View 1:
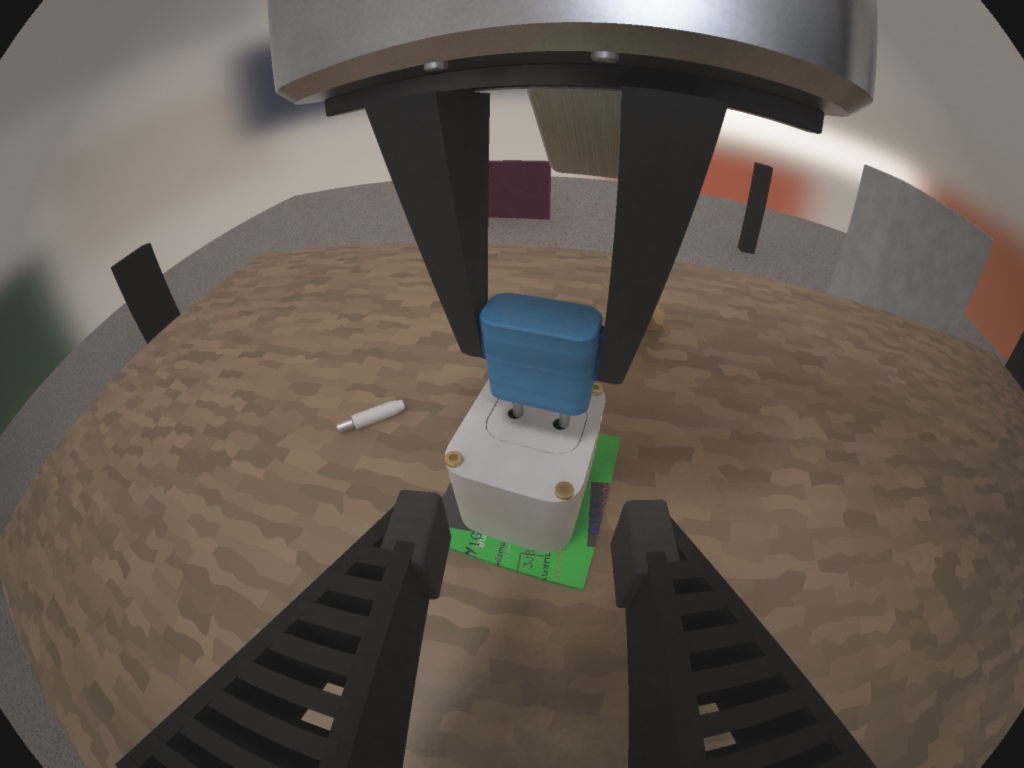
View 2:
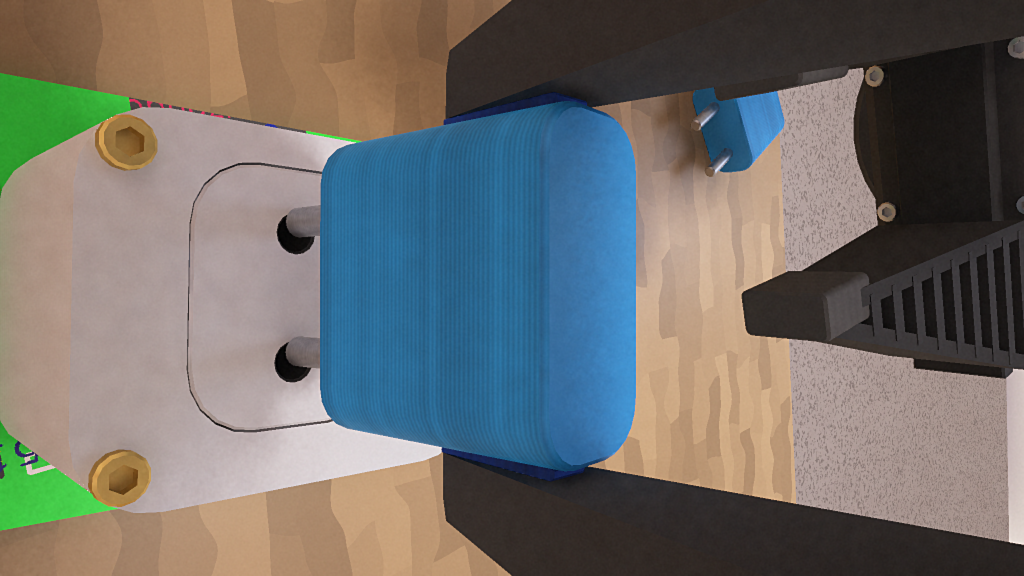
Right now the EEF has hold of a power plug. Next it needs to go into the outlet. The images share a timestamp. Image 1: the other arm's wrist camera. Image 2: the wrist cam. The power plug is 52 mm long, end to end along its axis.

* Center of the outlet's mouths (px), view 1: (537, 418)
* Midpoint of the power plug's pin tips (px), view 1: (541, 419)
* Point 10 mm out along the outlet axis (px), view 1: (537, 400)
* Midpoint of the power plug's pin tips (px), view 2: (296, 286)
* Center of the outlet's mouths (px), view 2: (295, 297)
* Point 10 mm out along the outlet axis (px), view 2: (330, 298)
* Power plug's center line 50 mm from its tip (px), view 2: (579, 286)
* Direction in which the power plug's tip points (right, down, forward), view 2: [-0.78, 0.00, 0.63]
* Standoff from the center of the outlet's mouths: 0 mm
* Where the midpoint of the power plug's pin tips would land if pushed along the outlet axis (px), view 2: (295, 286)
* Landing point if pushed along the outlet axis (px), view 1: (541, 419)
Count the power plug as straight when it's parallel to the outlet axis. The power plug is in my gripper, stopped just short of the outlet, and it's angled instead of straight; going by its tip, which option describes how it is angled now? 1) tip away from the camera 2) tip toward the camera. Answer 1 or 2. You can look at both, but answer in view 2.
2
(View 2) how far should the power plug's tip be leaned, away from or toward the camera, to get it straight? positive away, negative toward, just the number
+6°
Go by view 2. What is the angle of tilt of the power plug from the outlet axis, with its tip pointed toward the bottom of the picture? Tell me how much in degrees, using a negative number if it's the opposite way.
1
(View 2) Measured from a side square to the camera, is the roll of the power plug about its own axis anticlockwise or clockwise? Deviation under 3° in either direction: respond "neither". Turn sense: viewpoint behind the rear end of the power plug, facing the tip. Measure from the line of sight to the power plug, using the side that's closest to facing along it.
neither
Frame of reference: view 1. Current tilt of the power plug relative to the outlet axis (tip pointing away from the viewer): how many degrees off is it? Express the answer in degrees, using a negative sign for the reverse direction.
6
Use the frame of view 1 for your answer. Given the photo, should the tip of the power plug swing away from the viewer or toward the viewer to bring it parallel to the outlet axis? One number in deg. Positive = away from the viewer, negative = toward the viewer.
-6
